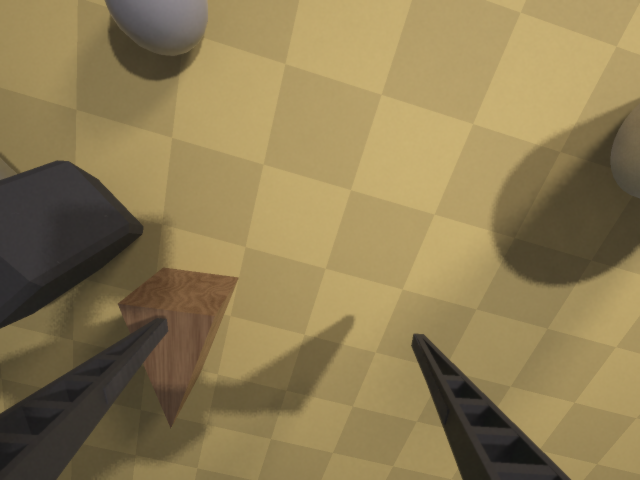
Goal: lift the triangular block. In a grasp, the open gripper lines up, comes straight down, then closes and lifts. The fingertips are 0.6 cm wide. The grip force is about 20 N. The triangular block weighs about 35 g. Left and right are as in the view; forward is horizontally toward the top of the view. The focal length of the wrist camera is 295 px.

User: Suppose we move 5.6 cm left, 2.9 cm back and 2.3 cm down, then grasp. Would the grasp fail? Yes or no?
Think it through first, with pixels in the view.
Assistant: Open fingertips: (94, 344) and (288, 356)
Their height above the table: 2.2 cm
Way in: clear.
The fingers overlap it by 1.6 cm from their tips.
Width at the pads: 2.3 cm
Once gripped, the pads press on it about 15° from head-on.
Weight: about 35 g
Center of mass: (186, 328), 1.2 cm horizontally from the middle of where it's gripped
The pads can hold that.
Answer: No

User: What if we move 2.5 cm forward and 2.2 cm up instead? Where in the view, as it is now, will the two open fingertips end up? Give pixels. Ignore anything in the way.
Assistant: (120, 300) and (438, 319)

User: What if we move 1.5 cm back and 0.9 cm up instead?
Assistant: (162, 369) and (414, 384)
